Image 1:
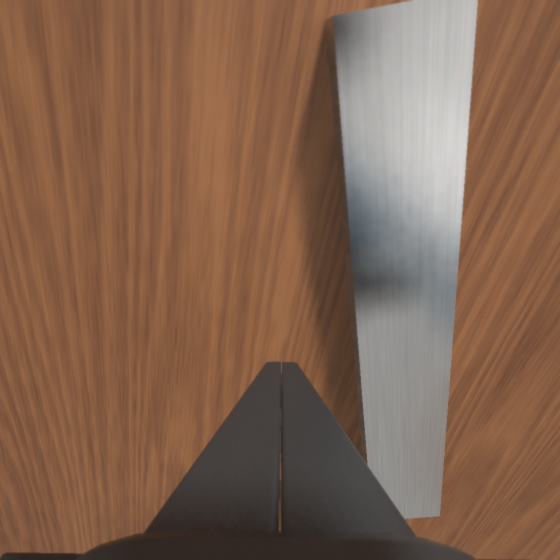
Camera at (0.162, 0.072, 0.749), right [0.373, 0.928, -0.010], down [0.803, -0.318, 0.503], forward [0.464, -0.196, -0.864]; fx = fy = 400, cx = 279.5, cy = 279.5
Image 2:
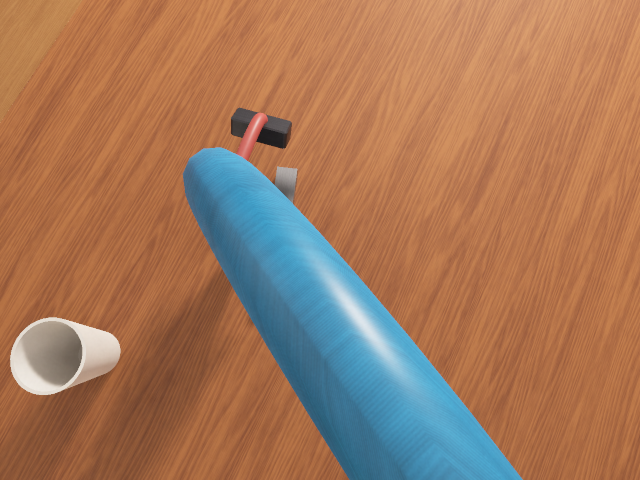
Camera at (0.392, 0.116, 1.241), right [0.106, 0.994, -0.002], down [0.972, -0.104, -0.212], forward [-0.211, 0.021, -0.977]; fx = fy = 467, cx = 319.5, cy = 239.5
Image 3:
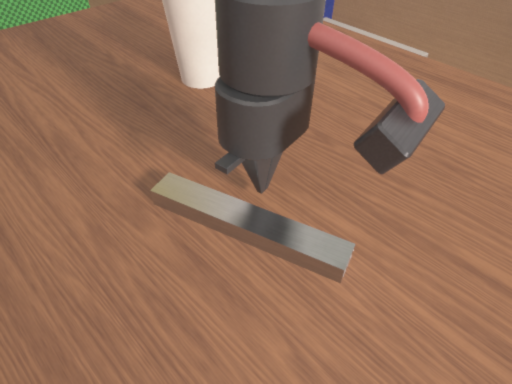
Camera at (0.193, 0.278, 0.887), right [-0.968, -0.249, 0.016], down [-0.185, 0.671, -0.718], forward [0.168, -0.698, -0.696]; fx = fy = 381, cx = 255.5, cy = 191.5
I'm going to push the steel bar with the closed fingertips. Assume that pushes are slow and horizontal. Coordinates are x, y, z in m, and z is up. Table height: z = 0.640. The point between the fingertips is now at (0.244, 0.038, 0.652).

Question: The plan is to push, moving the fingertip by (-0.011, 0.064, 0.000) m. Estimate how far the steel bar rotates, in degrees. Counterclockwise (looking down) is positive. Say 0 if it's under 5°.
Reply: -21
